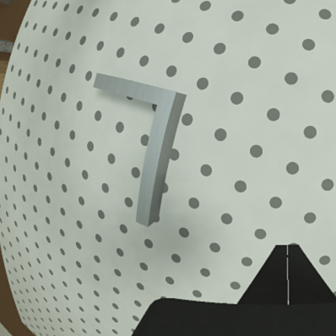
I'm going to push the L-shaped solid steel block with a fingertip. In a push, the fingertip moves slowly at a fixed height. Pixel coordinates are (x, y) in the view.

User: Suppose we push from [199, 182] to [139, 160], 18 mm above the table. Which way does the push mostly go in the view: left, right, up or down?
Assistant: left

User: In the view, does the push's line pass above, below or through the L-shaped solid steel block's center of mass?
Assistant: Below it

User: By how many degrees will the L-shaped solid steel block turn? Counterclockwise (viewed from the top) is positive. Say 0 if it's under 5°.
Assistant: -20
